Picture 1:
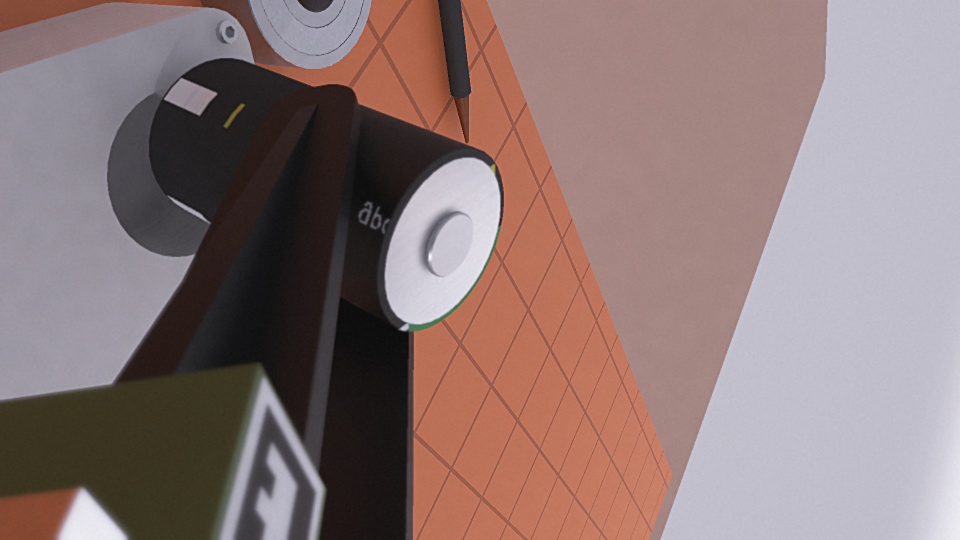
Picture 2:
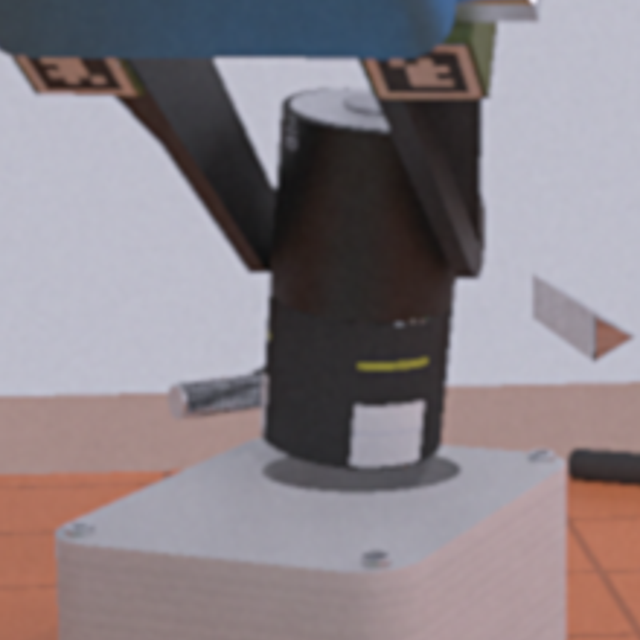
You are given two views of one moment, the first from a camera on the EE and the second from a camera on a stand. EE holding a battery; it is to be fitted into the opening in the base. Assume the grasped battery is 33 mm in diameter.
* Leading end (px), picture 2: (350, 437)
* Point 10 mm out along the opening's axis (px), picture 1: (219, 180)
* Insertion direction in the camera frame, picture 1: [-0.84, -0.21, 0.50]
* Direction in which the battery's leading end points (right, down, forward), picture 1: [-0.79, -0.37, 0.49]
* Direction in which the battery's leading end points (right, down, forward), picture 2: [-0.07, 0.95, 0.31]
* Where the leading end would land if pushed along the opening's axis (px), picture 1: (208, 135)
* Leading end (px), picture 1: (221, 137)
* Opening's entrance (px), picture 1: (187, 173)
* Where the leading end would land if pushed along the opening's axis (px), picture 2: (350, 458)
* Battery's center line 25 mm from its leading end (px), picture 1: (302, 175)
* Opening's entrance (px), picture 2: (361, 469)
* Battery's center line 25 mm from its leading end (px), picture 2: (360, 306)
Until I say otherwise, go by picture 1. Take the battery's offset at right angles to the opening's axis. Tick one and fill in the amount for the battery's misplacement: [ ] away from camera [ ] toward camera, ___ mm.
Away from camera, 3.6 mm
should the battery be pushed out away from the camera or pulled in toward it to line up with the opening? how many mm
pulled in toward the camera, 3.6 mm
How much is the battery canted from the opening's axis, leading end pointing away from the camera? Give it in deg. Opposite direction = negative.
1.1
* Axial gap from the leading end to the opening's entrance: 3.9 mm
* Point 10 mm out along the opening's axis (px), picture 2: (360, 414)
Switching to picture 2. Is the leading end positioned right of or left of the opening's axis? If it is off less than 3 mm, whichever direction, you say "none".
none
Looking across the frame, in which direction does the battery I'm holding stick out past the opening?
To the left.
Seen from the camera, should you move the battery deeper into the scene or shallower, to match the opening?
Shallower
